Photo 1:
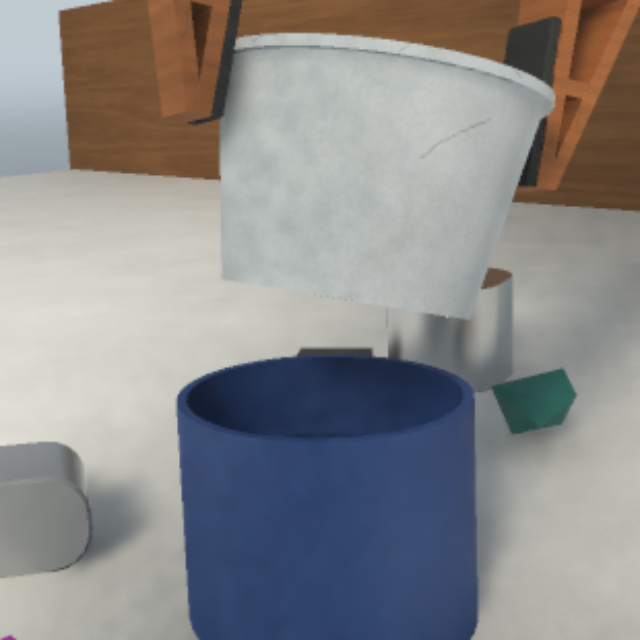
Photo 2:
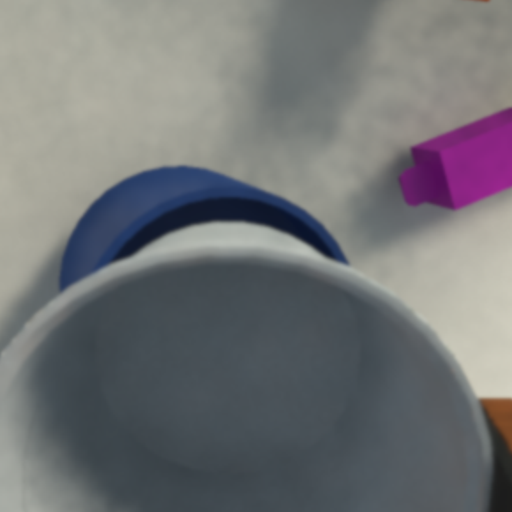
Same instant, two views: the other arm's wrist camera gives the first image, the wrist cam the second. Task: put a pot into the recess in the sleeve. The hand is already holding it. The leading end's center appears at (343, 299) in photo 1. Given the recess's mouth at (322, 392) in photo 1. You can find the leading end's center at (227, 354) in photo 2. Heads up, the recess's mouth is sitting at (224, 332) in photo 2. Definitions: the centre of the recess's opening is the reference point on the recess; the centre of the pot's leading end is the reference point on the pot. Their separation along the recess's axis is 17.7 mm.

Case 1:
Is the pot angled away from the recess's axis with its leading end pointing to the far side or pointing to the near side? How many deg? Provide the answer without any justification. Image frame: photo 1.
near side, 12°
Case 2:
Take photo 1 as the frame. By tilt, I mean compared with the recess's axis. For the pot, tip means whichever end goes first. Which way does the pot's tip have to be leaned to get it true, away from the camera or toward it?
Away
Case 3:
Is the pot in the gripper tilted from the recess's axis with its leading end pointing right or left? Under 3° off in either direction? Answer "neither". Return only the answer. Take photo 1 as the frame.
left
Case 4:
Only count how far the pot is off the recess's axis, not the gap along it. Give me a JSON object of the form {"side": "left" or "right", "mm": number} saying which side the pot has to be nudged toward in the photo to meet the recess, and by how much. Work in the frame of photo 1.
{"side": "left", "mm": 4}
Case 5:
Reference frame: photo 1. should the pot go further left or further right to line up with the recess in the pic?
further left
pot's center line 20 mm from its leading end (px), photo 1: (360, 192)
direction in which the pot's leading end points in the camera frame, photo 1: [-0.16, 0.99, -0.02]
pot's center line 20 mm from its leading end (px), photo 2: (227, 412)
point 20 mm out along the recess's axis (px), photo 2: (255, 366)
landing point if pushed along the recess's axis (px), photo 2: (202, 325)
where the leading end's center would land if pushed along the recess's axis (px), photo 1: (346, 391)
